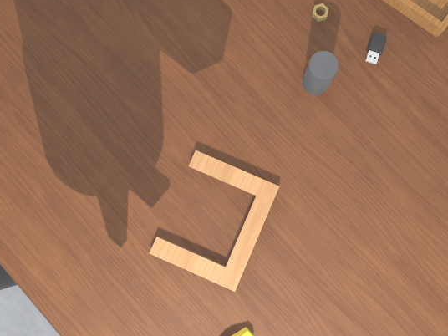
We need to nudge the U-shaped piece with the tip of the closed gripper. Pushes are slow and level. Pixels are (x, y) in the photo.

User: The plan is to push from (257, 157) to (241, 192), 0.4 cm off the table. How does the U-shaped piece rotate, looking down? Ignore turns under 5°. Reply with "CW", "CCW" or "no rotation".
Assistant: no rotation

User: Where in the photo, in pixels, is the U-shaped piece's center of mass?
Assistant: (225, 223)

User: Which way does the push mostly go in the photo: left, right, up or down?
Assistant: down
